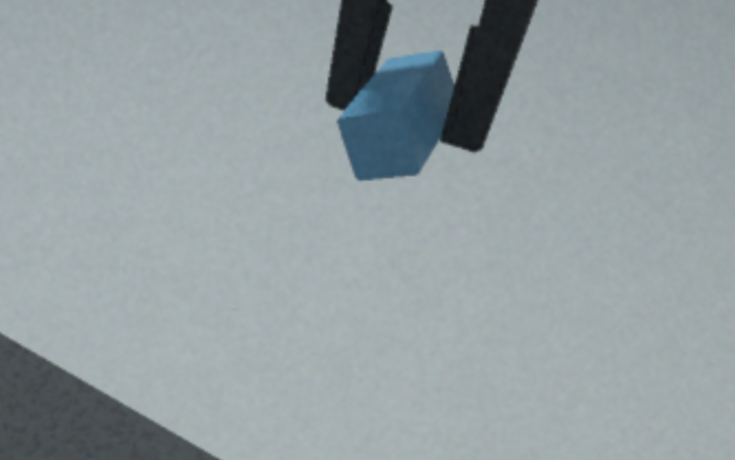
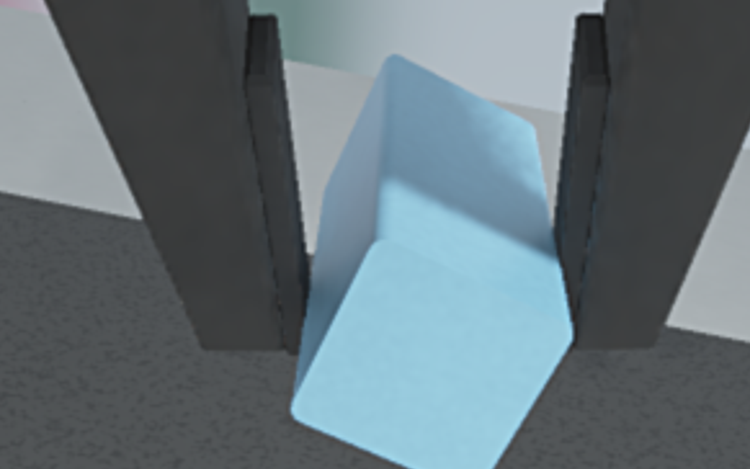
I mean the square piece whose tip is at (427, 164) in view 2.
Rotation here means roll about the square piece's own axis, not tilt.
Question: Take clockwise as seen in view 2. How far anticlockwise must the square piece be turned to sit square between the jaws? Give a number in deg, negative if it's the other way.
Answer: 27
